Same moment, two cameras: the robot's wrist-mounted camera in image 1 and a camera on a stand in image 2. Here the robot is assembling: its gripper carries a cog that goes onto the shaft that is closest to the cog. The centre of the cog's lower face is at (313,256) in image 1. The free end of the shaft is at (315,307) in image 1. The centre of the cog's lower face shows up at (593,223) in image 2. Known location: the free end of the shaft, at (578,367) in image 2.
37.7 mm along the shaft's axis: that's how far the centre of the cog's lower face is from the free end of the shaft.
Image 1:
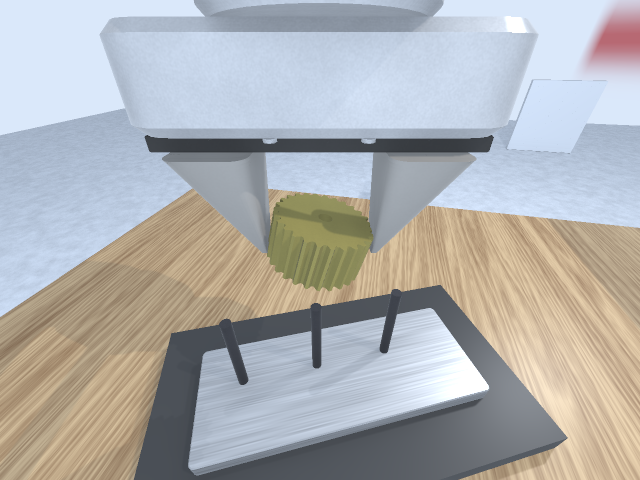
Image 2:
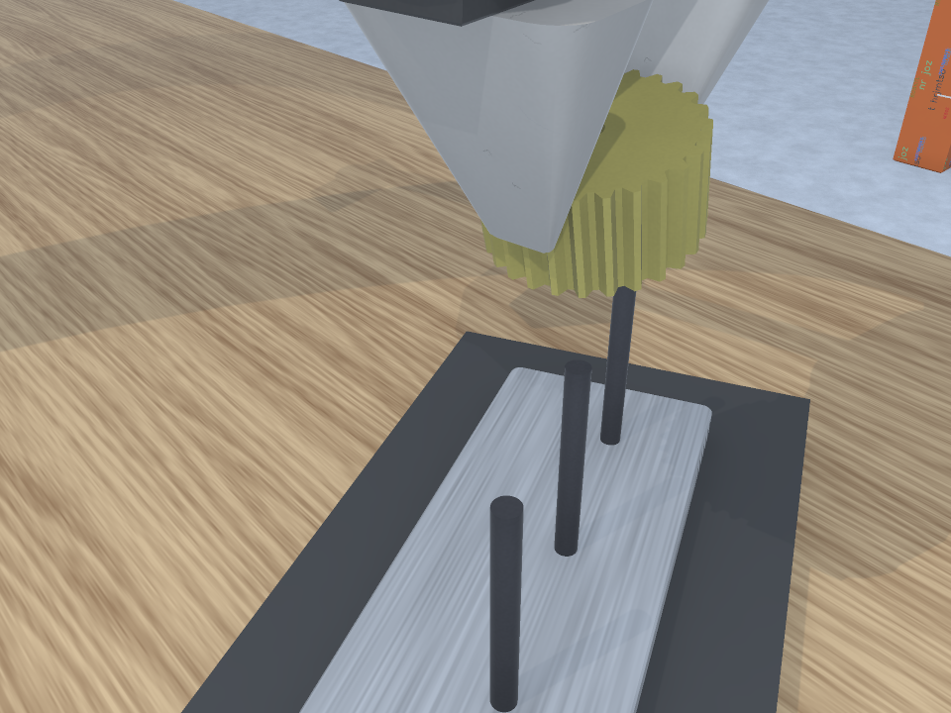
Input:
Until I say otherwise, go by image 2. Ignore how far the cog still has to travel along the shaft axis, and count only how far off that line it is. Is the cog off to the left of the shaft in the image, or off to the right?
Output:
It's off to the right.

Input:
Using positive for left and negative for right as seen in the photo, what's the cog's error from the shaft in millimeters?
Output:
-1.0 mm

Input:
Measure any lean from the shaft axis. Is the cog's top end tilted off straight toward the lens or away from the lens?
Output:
Toward the lens, 12.9 degrees.

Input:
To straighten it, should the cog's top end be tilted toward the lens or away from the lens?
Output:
Away from the lens, 12.9 degrees.

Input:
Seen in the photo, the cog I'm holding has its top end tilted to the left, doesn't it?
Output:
Yes
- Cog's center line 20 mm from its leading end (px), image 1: (323,224)
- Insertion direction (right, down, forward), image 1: [0.00, 0.82, 0.58]
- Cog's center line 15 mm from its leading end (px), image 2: (589,164)
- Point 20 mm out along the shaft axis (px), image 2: (583,294)
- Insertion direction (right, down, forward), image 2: [0.01, 0.83, 0.55]
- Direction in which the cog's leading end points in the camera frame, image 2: [0.14, 0.69, 0.71]
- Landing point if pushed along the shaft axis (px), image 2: (582,367)
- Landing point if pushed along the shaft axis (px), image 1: (314,306)
